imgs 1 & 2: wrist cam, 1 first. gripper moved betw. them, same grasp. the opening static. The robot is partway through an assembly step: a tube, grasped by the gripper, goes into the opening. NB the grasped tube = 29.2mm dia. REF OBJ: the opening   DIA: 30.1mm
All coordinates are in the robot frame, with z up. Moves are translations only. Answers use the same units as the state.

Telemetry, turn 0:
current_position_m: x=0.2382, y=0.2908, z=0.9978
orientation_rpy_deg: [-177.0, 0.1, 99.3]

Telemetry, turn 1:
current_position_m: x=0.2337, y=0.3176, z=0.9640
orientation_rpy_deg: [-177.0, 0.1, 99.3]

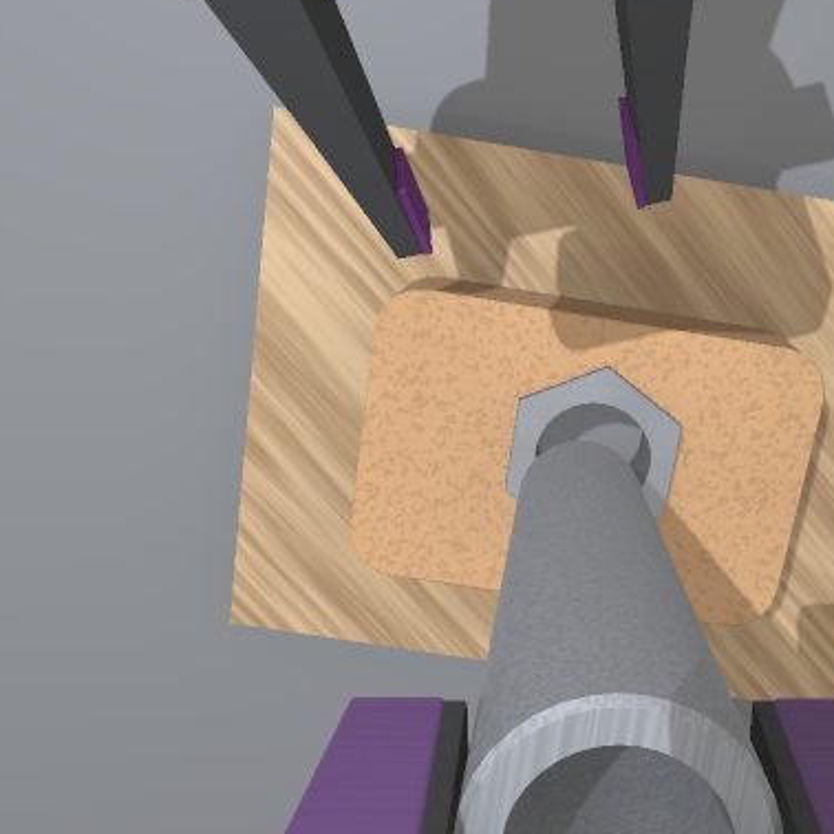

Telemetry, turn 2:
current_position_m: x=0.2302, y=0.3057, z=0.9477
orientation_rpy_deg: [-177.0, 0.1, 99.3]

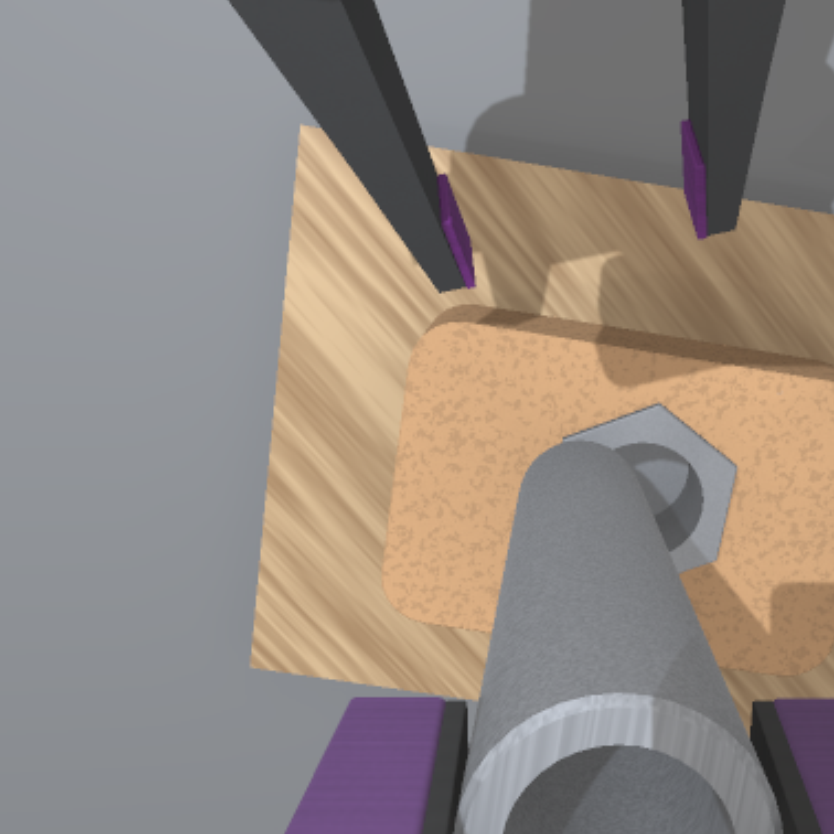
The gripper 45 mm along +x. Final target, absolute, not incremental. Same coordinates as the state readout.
x=0.2752, y=0.3057, z=0.9477
